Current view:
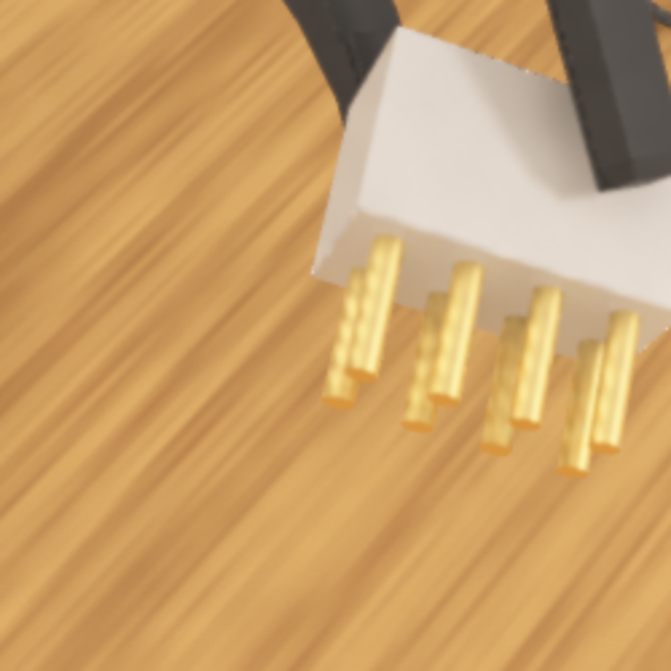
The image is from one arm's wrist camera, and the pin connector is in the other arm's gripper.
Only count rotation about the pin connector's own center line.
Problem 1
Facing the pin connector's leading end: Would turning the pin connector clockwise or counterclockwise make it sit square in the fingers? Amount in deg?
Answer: 27° clockwise
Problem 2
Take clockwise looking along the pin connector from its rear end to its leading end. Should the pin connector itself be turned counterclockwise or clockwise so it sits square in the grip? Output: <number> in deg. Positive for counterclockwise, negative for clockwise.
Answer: 27
